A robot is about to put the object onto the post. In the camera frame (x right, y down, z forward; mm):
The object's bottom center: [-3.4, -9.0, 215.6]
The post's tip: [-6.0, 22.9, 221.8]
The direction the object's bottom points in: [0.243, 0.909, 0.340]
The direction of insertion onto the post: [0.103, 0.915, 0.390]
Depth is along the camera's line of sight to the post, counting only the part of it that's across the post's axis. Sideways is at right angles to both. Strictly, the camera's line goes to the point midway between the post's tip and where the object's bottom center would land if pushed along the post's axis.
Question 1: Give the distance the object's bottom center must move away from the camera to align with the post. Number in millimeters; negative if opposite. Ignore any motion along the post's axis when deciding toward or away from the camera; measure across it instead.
-6.4
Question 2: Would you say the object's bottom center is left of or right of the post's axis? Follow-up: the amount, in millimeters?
6.3 mm right
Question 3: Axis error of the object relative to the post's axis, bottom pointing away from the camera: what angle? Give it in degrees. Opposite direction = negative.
-3
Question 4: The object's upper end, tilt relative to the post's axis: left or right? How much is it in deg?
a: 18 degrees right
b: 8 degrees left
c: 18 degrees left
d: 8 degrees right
b
